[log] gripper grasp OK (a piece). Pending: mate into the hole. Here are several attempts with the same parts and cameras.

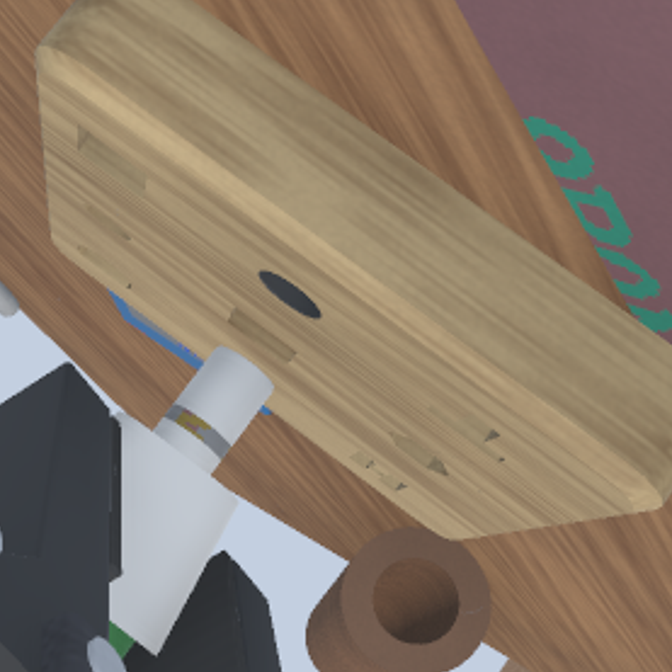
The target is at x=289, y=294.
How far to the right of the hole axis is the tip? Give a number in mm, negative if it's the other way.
1
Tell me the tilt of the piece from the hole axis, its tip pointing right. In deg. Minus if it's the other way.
0
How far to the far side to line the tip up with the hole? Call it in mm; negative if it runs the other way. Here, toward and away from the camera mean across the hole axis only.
-3
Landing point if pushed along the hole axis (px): x=292, y=306

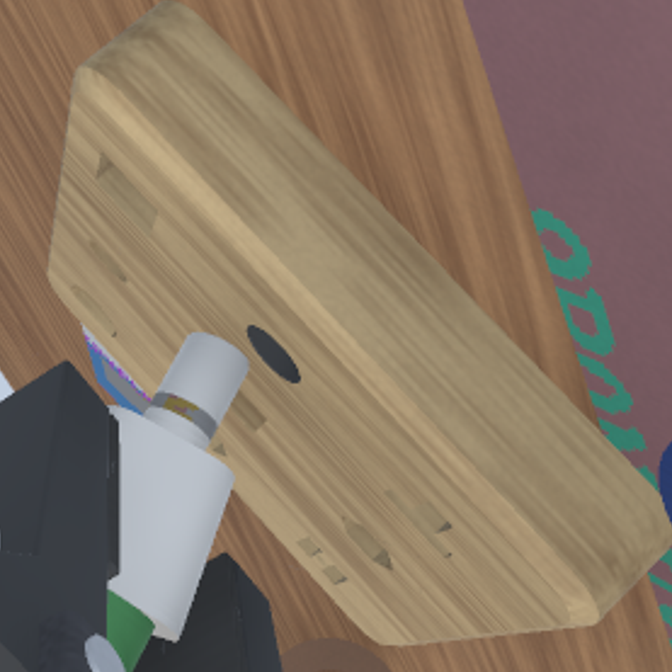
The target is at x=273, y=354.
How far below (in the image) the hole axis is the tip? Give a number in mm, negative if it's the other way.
-4
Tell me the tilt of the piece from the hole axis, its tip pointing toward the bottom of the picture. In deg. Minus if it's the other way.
-19
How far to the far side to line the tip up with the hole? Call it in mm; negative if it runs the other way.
-3
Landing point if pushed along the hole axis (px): x=241, y=331

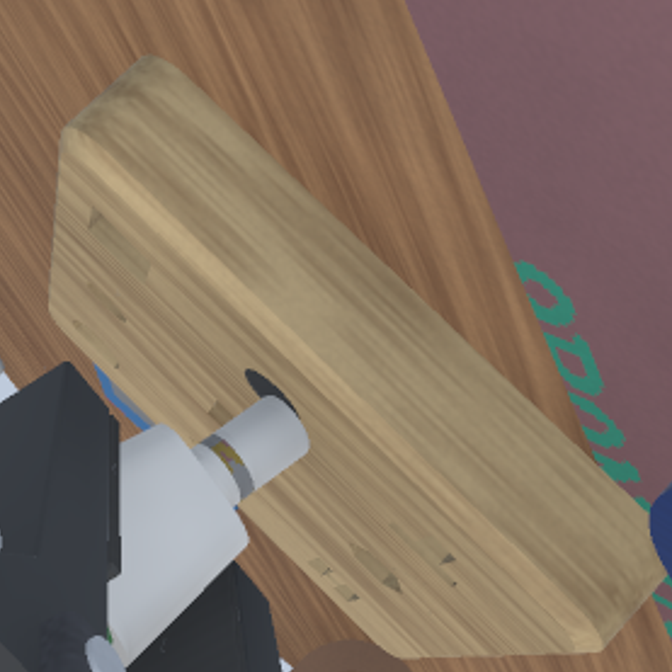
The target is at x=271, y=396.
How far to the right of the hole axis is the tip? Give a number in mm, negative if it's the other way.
3
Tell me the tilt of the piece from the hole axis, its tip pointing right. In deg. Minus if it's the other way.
9
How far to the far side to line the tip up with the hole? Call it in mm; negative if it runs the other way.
-1
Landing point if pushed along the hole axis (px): x=292, y=418

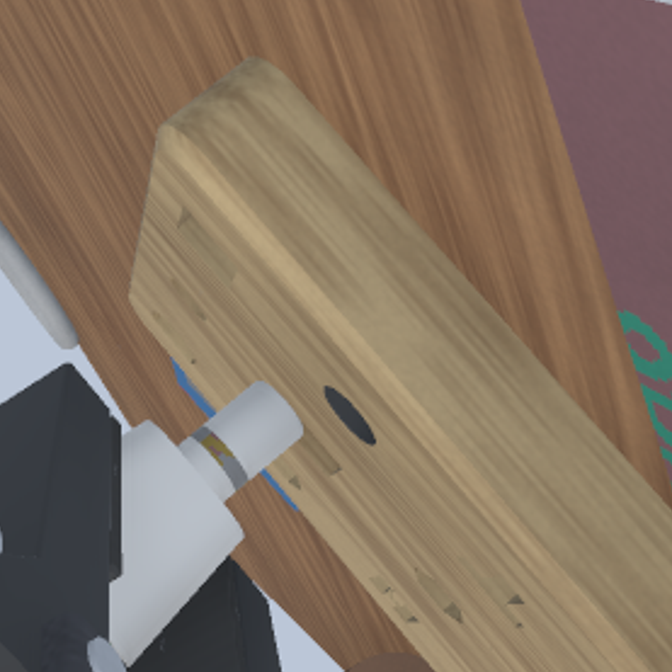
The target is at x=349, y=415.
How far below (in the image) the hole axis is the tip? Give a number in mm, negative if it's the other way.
-5
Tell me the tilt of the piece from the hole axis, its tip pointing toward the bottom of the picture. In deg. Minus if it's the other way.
0
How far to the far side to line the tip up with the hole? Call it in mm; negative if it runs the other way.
-1
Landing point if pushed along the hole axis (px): x=315, y=378

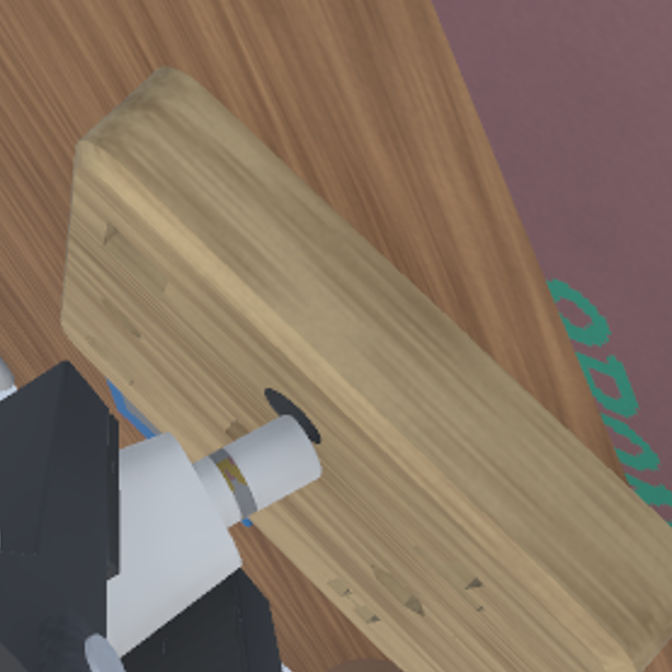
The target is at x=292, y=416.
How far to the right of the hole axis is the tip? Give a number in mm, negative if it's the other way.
3
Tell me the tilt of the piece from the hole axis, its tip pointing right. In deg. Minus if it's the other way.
17
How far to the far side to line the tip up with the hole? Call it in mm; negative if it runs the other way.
-1
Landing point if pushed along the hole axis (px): x=311, y=436

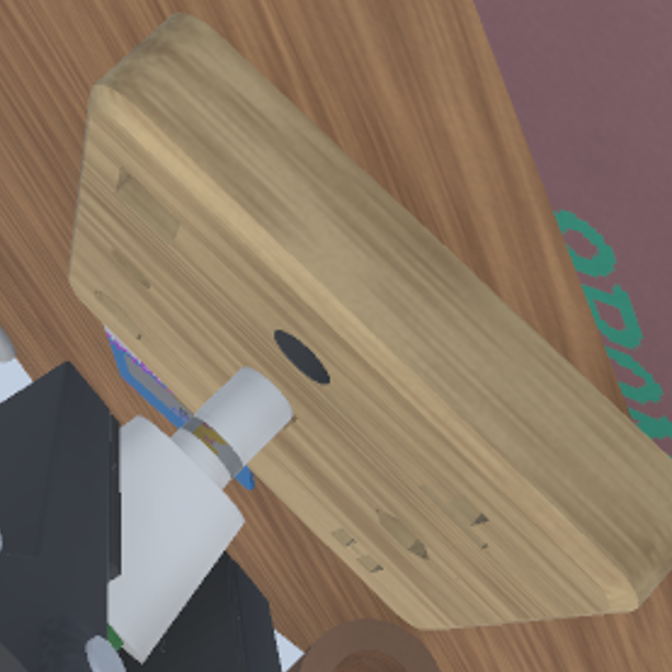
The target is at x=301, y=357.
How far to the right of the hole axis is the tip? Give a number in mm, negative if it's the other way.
0
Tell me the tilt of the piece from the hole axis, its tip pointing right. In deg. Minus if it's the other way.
0
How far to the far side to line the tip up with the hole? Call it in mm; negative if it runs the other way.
0
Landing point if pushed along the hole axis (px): x=301, y=357

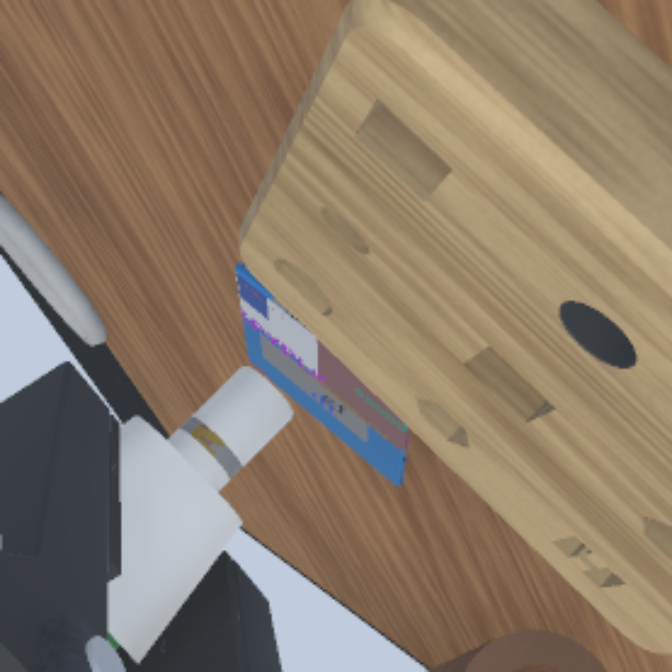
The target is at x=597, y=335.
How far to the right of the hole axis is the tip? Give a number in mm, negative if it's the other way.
-19
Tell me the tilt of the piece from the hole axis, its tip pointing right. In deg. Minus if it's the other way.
0
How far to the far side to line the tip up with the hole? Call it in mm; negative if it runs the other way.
-27
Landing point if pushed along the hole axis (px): x=379, y=279

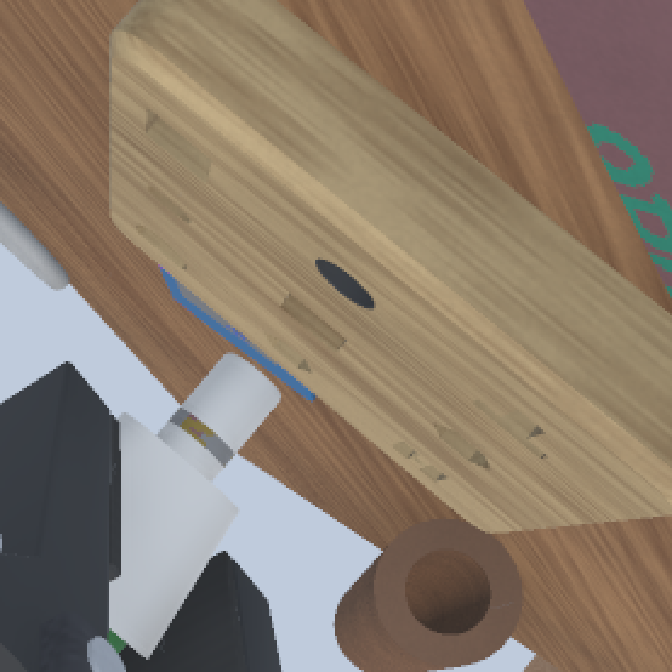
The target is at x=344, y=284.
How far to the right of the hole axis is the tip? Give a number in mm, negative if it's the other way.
-1
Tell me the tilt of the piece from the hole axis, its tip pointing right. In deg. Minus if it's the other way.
0
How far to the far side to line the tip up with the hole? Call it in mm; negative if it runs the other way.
1
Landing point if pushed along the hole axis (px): x=338, y=276
